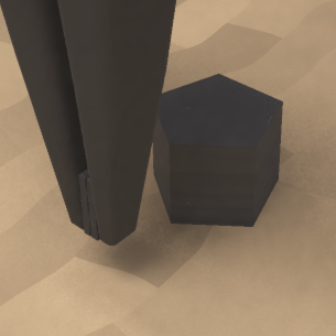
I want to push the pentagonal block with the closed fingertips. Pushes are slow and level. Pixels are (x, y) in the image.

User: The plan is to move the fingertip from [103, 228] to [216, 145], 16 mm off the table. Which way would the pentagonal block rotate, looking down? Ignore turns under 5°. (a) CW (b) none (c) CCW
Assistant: b
